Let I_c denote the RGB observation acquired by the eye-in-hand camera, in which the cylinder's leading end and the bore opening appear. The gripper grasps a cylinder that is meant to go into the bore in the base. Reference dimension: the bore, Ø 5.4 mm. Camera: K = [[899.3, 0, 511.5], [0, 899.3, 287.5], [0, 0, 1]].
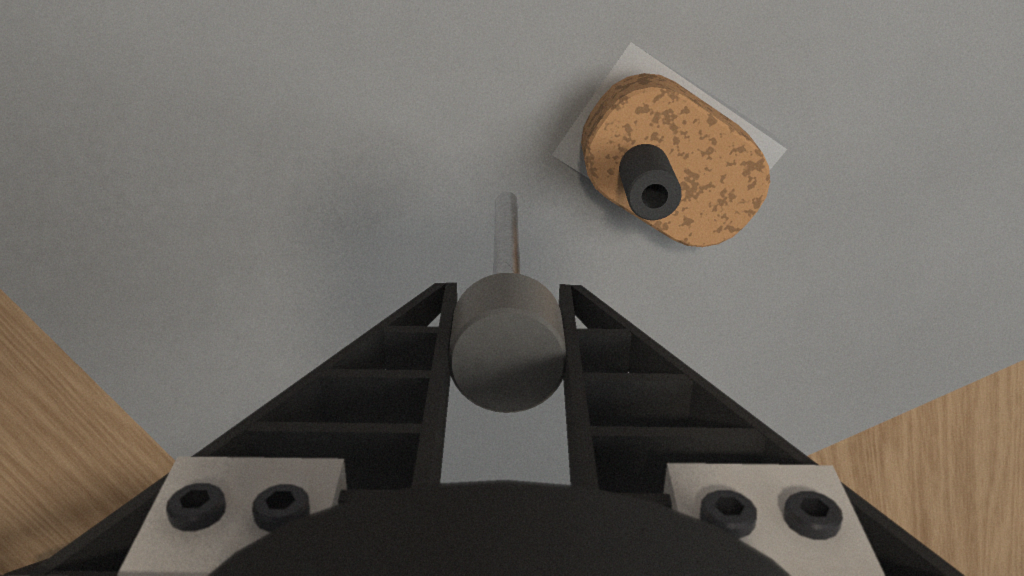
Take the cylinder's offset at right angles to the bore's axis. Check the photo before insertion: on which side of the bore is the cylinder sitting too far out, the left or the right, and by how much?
The left, 29.4 mm
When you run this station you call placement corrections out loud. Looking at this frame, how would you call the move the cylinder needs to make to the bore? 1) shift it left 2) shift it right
2
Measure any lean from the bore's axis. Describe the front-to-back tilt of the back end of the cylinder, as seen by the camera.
Leaning toward the camera
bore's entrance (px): [654, 196]
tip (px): [506, 202]
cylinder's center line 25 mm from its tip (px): [506, 247]
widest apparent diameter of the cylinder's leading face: 23 px
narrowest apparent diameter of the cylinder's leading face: 22 px
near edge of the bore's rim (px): [653, 184]
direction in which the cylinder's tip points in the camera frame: [-0.01, -0.40, 0.92]
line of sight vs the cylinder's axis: 18°
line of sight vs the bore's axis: 23°
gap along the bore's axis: 3.0 mm
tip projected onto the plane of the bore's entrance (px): [506, 196]
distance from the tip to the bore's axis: 30.0 mm
